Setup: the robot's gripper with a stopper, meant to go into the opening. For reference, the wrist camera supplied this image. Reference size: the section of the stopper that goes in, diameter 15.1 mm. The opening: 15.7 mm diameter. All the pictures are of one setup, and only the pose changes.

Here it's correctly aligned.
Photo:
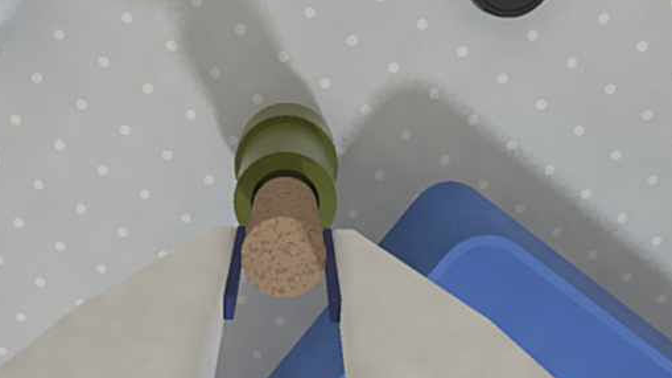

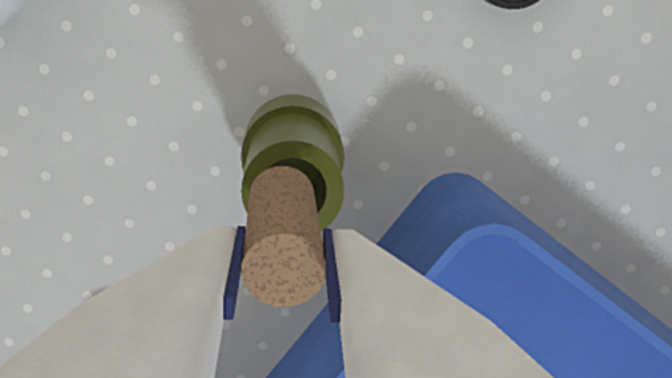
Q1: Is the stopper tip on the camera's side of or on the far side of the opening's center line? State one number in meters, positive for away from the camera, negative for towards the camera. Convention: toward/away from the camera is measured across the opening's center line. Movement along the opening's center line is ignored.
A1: -0.0009
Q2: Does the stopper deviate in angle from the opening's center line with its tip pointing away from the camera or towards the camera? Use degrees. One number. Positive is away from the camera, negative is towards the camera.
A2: -10
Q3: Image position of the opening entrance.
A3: x=292, y=191
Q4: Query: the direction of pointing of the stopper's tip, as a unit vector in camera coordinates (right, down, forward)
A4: [-0.03, -0.51, 0.86]
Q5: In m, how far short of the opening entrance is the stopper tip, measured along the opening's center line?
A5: 0.0065 m

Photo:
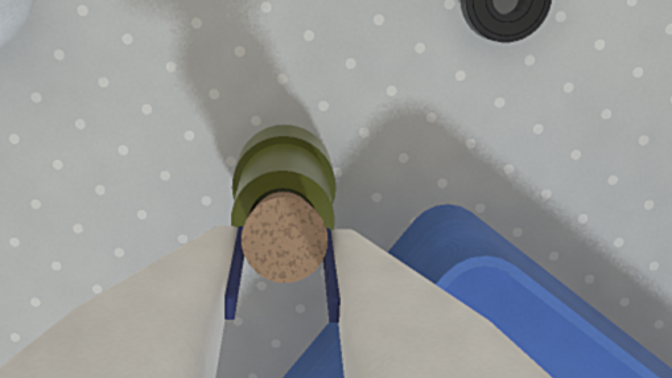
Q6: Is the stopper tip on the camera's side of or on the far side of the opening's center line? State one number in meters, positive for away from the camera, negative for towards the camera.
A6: -0.0002
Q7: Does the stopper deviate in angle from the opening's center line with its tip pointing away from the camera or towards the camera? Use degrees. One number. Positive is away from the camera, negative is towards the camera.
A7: 10
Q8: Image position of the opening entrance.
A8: x=282, y=221
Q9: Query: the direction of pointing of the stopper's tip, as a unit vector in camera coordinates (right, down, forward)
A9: [-0.03, -0.14, 0.99]
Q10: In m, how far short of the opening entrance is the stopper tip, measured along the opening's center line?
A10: 0.0024 m

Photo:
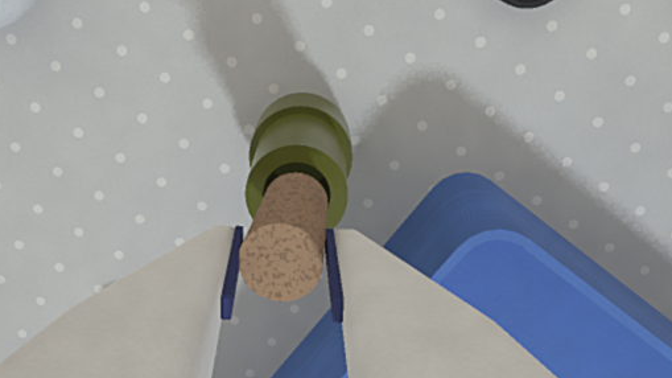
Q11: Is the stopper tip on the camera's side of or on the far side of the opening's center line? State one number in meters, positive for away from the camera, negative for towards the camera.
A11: 0.0000
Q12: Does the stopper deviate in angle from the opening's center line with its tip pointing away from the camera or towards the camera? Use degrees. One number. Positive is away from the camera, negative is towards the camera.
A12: -3
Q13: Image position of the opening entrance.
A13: x=296, y=195
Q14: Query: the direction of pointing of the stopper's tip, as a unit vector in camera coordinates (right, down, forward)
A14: [0.09, -0.42, 0.90]
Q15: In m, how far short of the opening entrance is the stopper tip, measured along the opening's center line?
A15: 0.0058 m

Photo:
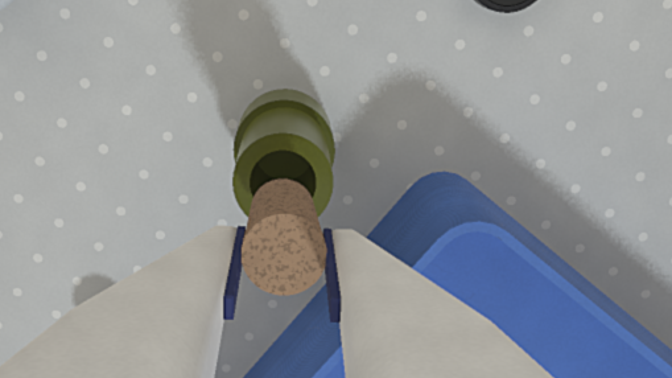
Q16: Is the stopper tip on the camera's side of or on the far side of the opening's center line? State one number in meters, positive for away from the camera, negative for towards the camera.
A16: 0.0035
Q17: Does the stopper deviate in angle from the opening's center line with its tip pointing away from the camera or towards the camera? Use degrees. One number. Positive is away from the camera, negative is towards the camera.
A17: 2
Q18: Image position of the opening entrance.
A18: x=282, y=183
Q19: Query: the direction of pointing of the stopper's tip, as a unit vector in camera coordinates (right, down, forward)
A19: [-0.03, -0.32, 0.95]
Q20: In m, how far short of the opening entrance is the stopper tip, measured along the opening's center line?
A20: 0.0101 m

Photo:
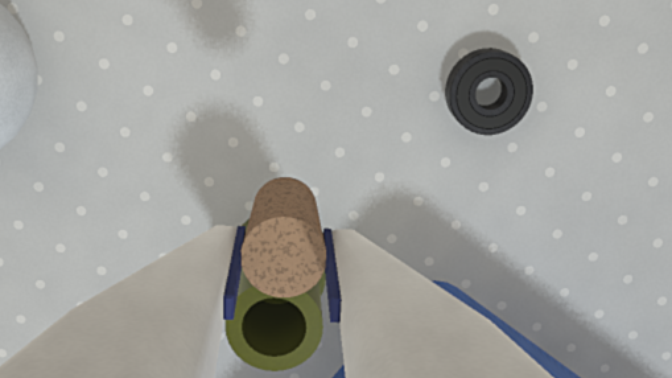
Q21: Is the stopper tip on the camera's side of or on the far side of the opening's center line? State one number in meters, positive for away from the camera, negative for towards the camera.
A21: -0.0312
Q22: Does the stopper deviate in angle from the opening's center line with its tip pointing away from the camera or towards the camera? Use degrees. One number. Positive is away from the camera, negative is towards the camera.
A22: 0
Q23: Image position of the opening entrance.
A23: x=274, y=327
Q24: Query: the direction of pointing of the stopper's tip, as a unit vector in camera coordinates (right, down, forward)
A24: [-0.01, -0.35, 0.93]
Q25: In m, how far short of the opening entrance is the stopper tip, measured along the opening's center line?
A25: 0.0035 m

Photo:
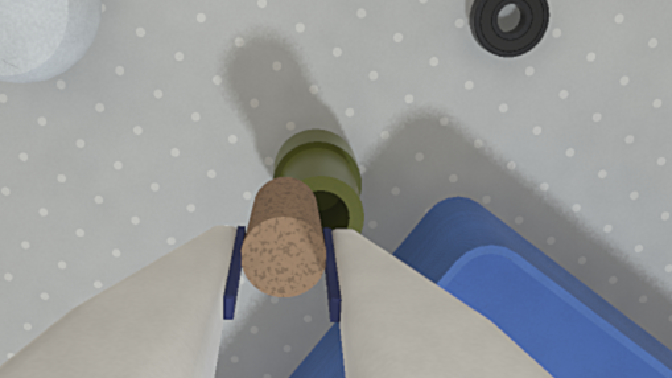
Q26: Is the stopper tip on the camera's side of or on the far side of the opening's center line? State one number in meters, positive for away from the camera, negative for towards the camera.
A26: -0.0142
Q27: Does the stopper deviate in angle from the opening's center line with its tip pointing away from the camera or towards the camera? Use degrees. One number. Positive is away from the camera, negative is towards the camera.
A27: 0
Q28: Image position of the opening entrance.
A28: x=320, y=218
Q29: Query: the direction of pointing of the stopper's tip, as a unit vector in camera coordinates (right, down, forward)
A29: [-0.01, -0.35, 0.93]
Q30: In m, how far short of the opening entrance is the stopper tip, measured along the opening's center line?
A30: 0.0357 m

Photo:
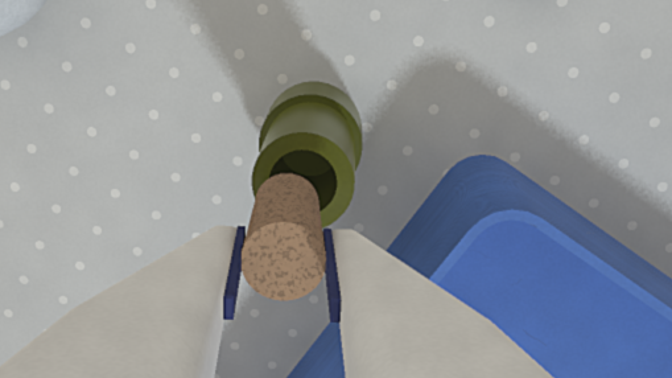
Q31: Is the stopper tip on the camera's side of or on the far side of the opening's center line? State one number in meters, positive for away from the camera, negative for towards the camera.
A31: 0.0035
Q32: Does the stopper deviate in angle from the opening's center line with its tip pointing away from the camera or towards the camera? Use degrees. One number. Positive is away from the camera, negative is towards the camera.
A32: -1
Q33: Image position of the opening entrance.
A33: x=302, y=183
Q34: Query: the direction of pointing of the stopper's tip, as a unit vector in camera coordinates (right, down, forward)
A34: [0.00, -0.40, 0.91]
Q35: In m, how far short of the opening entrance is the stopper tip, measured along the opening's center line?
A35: 0.0064 m
